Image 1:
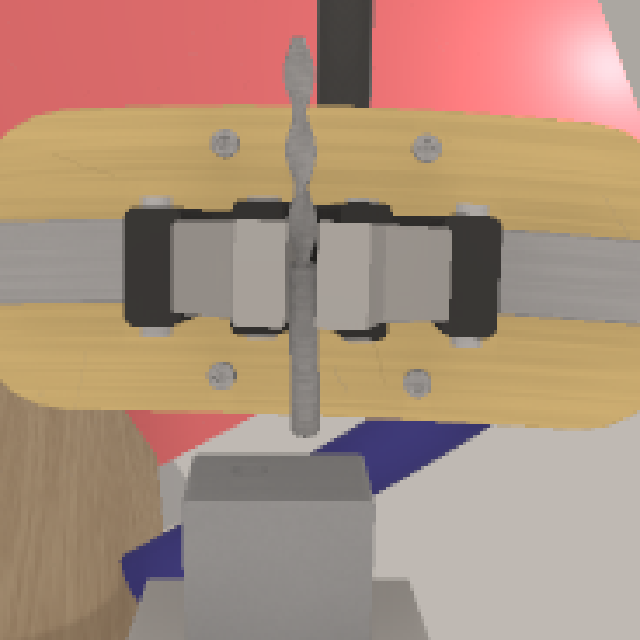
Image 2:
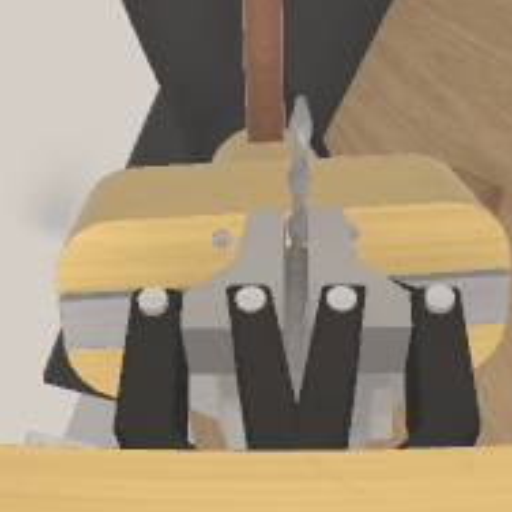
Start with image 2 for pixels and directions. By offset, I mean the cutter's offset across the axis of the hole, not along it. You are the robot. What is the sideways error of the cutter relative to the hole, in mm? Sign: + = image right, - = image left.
-6.7 mm
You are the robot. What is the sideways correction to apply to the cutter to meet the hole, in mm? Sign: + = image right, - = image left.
+6.7 mm
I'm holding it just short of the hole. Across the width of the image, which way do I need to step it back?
To the right.
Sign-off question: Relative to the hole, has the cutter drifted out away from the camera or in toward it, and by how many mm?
In toward the camera, 4.9 mm
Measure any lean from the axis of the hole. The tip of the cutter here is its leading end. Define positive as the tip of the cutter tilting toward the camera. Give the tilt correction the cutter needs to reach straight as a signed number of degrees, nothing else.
-7
